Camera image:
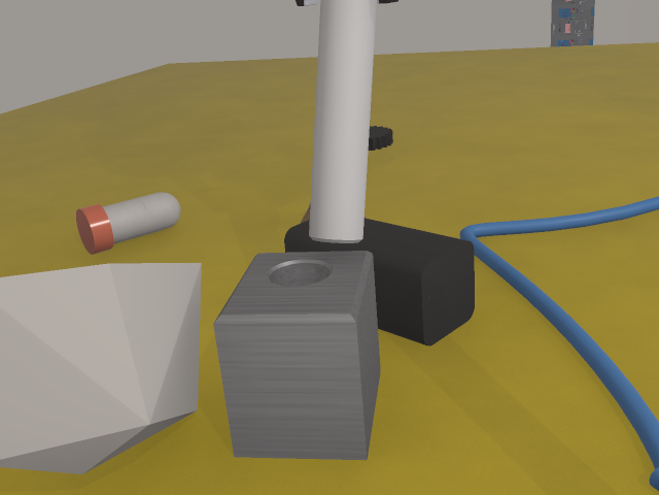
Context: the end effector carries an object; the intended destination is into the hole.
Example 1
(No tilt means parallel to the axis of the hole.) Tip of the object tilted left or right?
Left
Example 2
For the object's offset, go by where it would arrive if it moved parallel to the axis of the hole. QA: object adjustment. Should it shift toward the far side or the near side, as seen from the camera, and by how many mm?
Near side, 13.9 mm
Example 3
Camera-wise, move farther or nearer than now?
Nearer
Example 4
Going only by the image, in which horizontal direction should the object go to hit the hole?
Leftward
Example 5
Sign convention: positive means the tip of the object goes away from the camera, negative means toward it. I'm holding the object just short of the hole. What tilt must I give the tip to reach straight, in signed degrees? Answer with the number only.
15
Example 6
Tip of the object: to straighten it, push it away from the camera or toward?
Away
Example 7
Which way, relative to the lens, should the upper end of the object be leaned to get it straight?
Toward the lens
